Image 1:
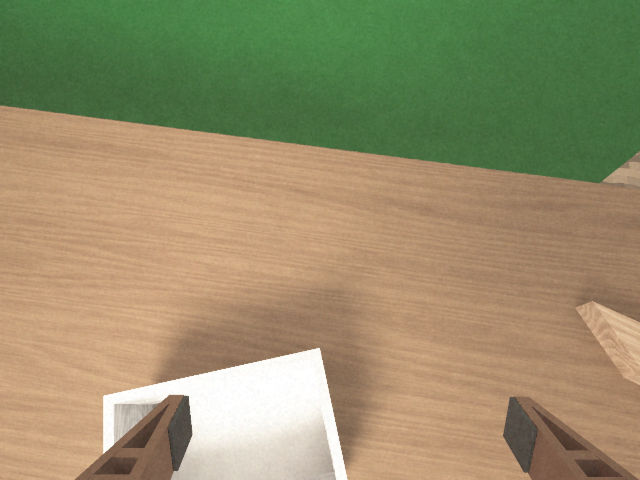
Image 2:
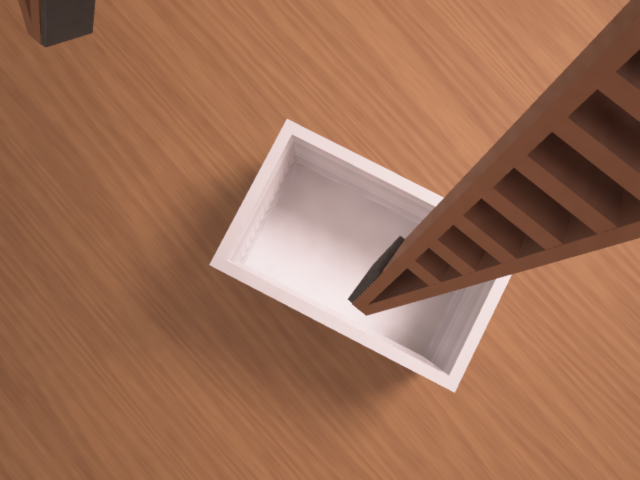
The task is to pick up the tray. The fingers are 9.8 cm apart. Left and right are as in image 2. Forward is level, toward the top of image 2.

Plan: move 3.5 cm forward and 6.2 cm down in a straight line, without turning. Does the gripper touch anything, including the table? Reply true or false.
true
